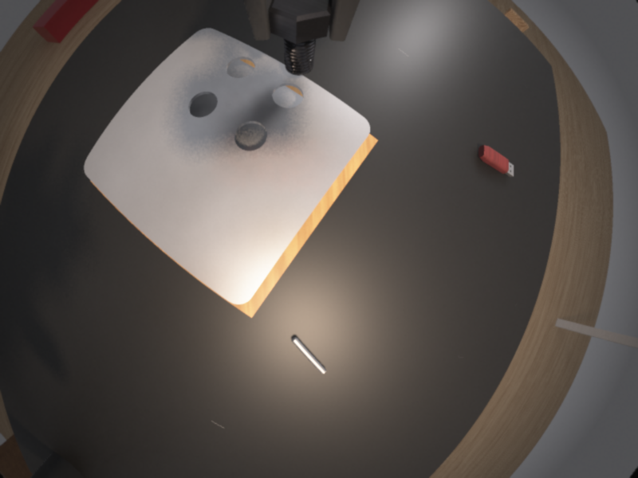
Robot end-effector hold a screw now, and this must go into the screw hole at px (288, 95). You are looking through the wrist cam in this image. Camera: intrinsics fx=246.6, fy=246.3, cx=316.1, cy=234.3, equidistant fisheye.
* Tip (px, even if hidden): (299, 66)
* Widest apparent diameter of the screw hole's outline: 31 px
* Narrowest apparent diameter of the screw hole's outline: 25 px
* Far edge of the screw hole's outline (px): (289, 83)
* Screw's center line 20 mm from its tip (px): (299, 41)
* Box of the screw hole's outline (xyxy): [272, 83, 303, 107]
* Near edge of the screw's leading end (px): (297, 75)
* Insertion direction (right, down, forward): [-0.16, 0.01, 0.99]
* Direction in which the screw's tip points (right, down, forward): [-0.07, 0.04, 1.00]
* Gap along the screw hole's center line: 10.2 mm
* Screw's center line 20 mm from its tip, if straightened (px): (303, 42)
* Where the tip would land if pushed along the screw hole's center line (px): (297, 76)
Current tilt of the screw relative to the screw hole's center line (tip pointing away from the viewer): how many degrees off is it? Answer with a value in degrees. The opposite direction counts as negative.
-2
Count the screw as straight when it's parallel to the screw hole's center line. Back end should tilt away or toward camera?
toward
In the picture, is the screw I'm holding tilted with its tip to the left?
No
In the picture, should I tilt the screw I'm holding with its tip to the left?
Yes
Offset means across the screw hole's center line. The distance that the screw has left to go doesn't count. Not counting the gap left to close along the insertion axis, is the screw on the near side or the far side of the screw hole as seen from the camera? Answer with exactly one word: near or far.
far
